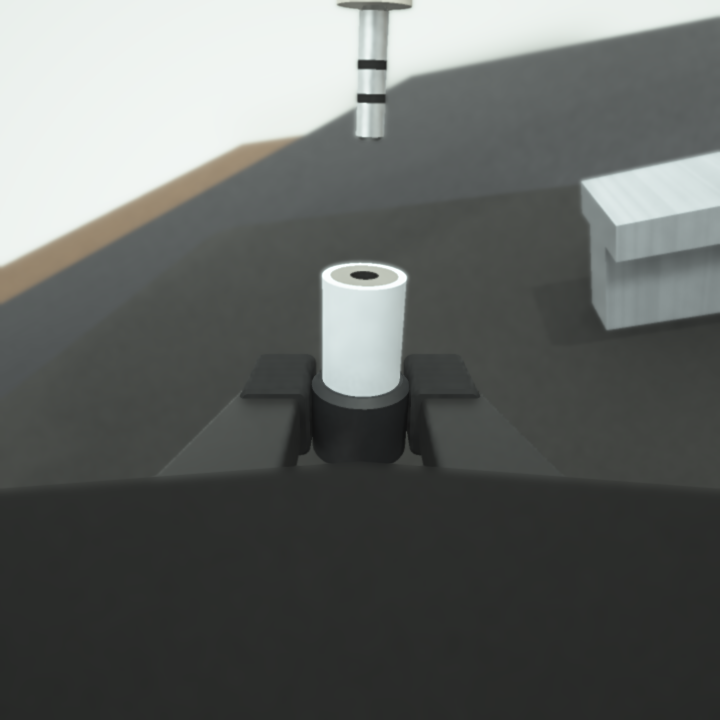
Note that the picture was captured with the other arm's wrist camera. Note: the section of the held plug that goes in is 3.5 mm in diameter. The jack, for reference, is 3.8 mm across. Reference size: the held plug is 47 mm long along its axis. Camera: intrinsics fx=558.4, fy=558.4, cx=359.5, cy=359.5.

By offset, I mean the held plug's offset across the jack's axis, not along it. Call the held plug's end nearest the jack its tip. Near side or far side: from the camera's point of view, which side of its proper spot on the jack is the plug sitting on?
Far side
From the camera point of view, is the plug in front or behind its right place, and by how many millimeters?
Behind, 3.5 mm
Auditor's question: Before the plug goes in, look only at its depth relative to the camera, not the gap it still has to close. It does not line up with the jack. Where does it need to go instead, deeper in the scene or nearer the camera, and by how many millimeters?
Nearer the camera, 3.5 mm
